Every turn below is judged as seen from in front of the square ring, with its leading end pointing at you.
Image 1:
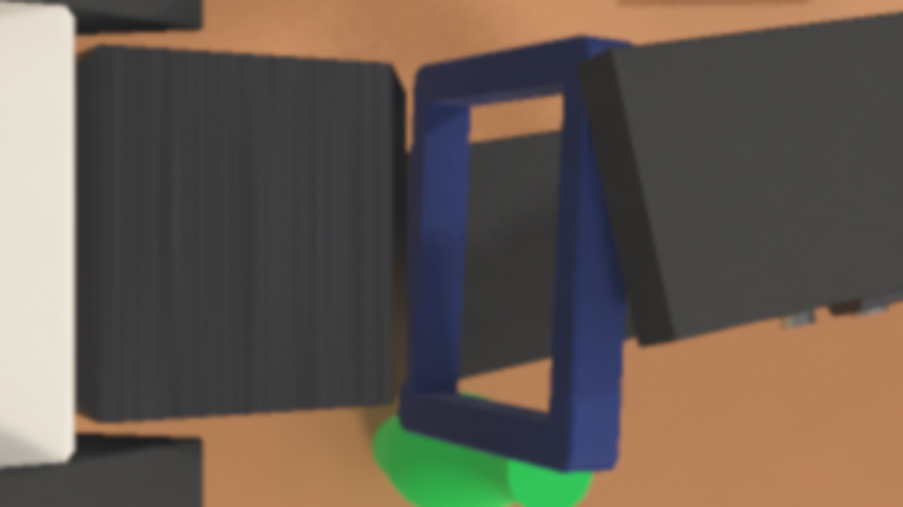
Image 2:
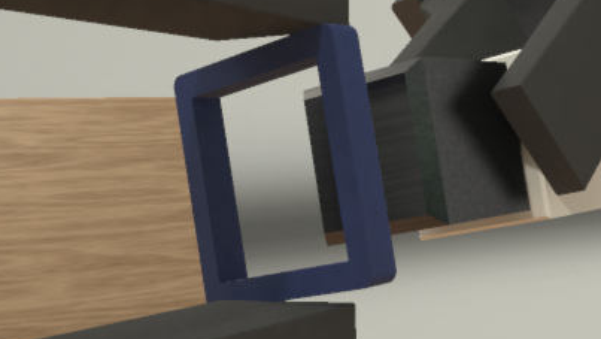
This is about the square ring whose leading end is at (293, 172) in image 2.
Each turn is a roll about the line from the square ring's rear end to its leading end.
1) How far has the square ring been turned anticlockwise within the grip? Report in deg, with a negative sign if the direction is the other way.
-8
